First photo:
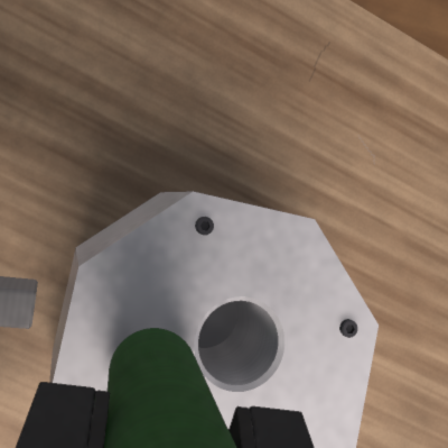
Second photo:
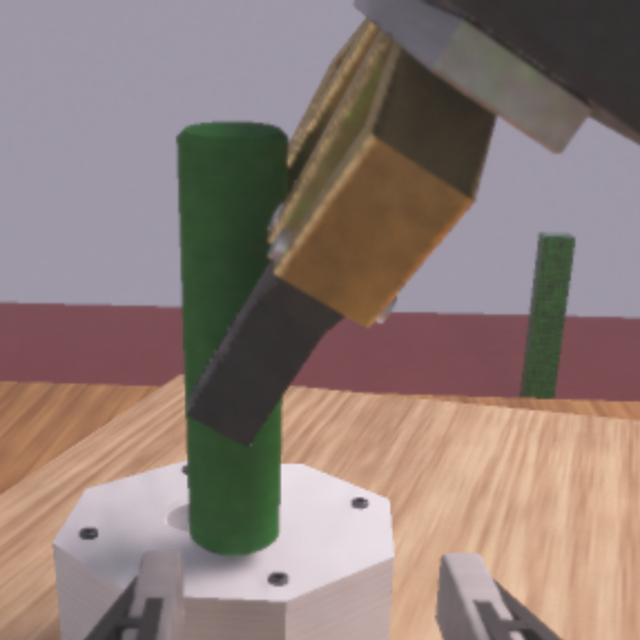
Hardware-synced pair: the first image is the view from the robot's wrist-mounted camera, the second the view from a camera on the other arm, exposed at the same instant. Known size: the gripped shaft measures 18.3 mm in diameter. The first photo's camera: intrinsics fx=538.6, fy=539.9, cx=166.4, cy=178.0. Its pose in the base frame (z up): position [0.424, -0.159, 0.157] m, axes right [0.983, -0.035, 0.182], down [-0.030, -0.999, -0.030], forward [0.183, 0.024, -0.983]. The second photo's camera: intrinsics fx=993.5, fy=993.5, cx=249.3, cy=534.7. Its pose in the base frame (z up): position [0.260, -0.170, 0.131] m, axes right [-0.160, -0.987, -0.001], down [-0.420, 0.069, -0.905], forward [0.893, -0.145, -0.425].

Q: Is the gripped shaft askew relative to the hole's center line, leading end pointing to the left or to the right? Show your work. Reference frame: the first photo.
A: Leading end at [152, 371]
30 mm back along its center line: [163, 433]
If it were straight, that would be at [183, 434]
The difference has a component of 19.7 px to the left
At about 6.47 px/mm, that's 19.7 / 6.47 = 3.0 mm
Its back end leans asin(3.0 / 30) = 6° that way, so its leading end points to the right
Answer: Right
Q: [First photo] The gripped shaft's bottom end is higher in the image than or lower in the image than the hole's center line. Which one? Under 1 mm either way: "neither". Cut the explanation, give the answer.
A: Lower
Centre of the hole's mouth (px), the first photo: [240, 344]
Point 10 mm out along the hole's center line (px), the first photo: [255, 357]
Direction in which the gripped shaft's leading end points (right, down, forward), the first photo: [-0.08, 0.04, 1.00]
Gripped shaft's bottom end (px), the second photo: [234, 535]
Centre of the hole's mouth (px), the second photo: [209, 513]
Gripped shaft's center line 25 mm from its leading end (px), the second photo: [233, 422]
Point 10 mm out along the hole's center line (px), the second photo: [208, 471]
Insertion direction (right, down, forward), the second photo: [0.00, 0.91, 0.43]
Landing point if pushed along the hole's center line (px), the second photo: [234, 552]
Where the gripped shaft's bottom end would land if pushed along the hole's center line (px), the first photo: [150, 365]
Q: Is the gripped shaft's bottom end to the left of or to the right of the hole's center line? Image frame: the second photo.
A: Right
